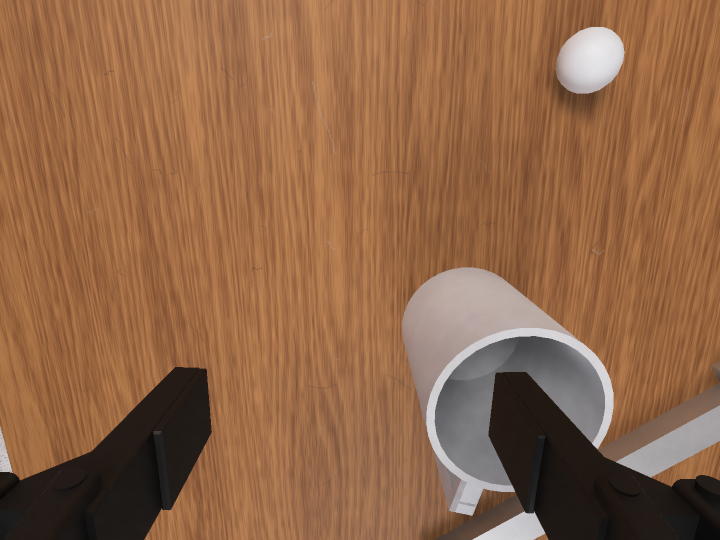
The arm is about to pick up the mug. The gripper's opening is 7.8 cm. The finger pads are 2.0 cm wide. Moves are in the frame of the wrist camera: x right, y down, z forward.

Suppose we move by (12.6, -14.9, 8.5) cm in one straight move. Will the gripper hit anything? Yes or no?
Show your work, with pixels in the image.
Path of the gripper's tip: (351, 402) to (616, 35)
Height above the table: 14.2 cm to 2.3 cm
Nothing is in the way.
Answer: No
